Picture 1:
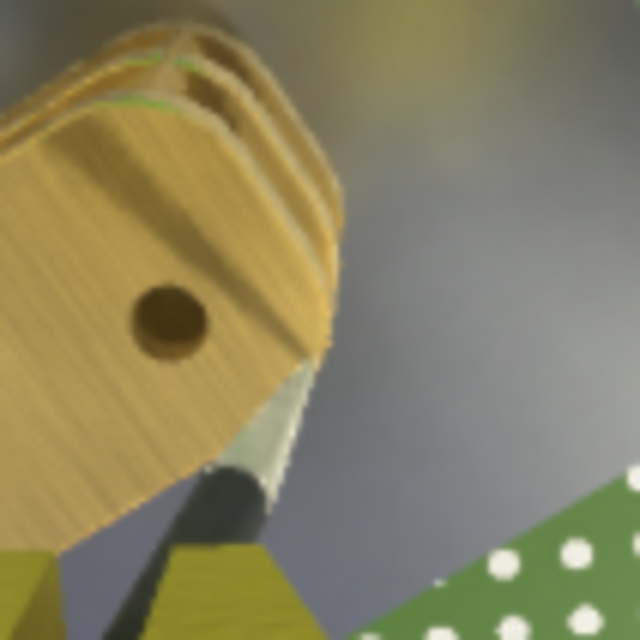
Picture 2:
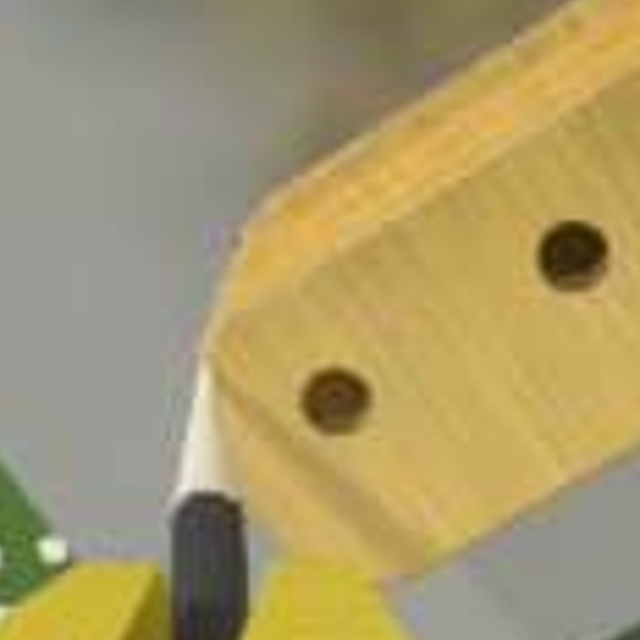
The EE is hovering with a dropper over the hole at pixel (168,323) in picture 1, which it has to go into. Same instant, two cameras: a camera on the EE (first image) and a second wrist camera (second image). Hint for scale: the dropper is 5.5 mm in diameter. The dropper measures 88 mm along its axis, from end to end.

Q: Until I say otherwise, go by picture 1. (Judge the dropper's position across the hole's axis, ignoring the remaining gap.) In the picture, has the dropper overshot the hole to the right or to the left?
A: It has overshot to the right.
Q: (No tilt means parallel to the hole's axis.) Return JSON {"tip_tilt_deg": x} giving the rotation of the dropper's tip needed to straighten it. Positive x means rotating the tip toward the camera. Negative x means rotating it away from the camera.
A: {"tip_tilt_deg": -2}
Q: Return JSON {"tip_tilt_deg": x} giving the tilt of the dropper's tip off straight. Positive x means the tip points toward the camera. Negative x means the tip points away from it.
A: {"tip_tilt_deg": 2}
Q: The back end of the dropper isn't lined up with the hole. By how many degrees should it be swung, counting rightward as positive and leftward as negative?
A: +6°
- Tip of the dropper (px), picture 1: (310, 361)
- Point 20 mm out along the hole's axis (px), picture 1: (143, 394)
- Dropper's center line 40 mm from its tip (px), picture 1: (218, 525)
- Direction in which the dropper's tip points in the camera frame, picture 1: [0.09, -0.39, 0.92]
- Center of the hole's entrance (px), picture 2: (336, 402)
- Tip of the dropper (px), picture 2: (206, 370)
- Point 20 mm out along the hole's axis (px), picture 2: (322, 485)
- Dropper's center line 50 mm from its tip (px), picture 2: (209, 601)
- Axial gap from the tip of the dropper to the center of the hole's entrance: 0 mm
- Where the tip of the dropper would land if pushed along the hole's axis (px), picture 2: (206, 369)
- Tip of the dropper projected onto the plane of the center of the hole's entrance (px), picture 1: (310, 360)
